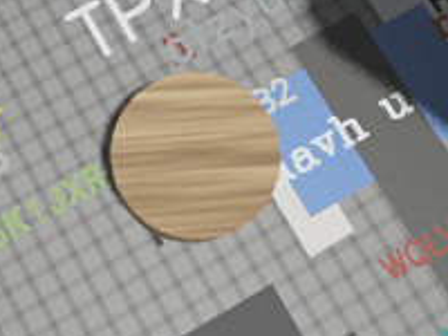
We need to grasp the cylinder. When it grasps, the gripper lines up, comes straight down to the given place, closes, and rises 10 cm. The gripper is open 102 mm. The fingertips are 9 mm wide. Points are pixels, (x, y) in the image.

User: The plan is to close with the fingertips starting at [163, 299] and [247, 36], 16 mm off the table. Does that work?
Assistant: Yes
